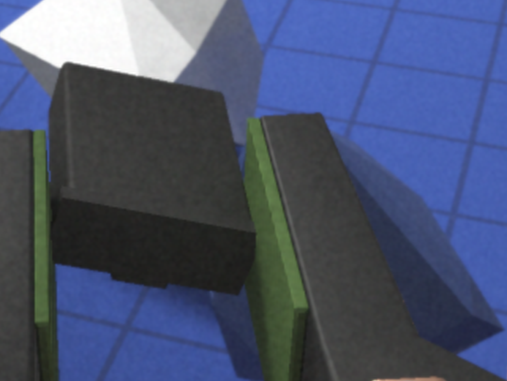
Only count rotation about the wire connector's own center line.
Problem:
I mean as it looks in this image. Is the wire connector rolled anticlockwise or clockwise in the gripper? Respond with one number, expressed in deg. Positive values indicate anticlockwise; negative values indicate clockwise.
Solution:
-17

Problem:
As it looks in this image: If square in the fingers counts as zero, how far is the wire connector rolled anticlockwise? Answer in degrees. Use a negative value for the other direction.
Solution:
-17
